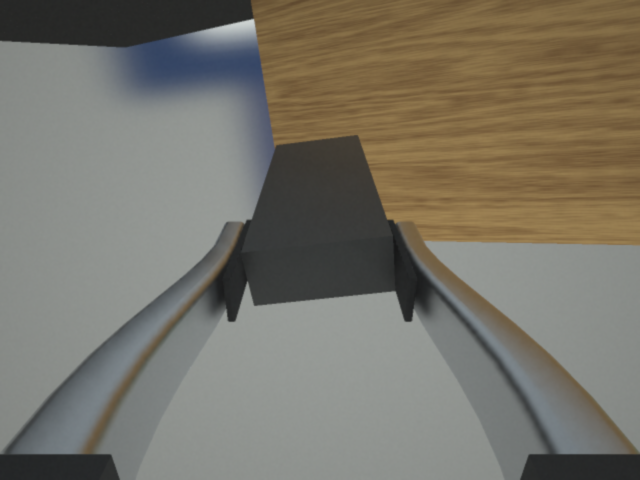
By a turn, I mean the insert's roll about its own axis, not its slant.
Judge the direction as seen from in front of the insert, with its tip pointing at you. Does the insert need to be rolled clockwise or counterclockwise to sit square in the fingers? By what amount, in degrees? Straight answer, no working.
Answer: 7° counterclockwise
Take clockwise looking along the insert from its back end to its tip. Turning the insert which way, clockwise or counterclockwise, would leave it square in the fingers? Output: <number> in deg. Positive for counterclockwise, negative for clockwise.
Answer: -7
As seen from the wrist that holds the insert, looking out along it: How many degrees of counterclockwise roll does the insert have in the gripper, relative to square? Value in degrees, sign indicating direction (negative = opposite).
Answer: 7
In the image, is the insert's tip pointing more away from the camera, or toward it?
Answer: away
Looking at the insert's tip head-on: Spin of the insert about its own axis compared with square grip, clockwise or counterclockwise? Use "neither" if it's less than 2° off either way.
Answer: clockwise
